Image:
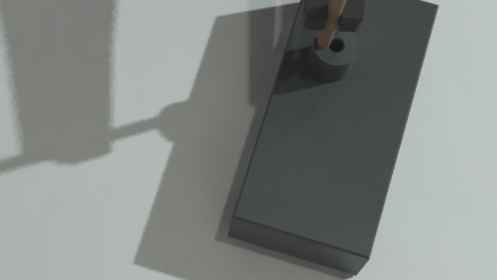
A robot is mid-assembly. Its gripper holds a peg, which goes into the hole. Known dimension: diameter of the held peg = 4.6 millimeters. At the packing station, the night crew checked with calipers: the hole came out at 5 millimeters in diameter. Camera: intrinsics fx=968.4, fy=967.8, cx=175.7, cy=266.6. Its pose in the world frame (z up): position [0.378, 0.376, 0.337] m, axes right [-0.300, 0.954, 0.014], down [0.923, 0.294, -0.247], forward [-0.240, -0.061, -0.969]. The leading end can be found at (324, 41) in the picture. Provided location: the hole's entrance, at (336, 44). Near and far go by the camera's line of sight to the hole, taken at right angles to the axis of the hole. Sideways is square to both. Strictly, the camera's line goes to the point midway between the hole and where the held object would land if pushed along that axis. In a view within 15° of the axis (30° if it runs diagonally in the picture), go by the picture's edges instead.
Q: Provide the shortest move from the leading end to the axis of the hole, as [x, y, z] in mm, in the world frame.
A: [-0.2, 4.3, 0.0]

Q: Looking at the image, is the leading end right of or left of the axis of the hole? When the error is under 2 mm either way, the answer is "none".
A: Left

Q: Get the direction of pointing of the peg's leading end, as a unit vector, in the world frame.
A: [-0.11, 0.00, -0.99]

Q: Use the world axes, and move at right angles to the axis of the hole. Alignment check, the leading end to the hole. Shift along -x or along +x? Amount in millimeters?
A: -x, 0.2 mm

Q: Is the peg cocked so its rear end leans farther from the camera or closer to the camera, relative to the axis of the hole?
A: Closer

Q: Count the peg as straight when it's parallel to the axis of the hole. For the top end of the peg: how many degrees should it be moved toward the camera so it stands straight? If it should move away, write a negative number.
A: -6.5°
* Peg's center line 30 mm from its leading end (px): (336, 5)
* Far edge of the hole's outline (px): (338, 38)
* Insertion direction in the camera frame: [-0.01, 0.25, 0.97]
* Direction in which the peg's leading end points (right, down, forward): [0.02, 0.14, 0.99]
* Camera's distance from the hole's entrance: 34.2 cm
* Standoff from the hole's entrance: 0.4 mm
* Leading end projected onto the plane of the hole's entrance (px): (323, 41)
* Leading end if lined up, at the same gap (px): (336, 44)
